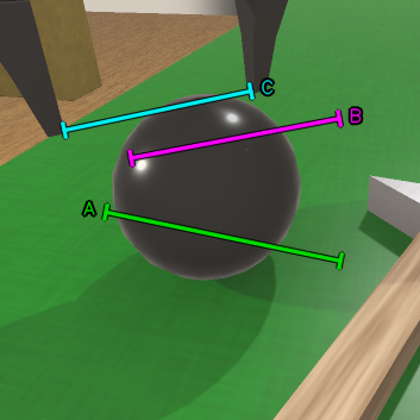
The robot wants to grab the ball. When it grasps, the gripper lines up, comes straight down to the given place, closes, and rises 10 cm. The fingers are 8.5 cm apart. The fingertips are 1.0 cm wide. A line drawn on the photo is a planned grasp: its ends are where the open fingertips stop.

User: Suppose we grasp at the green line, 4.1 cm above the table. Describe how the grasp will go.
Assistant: A finger hits the ball on the way in.
